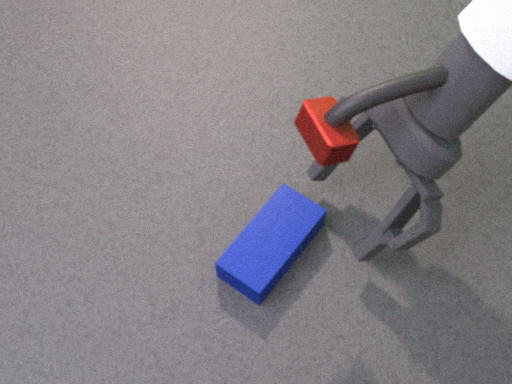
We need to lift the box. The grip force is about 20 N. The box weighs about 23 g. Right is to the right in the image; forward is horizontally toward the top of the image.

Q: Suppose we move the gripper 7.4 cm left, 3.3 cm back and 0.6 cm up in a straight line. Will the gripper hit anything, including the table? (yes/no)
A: yes
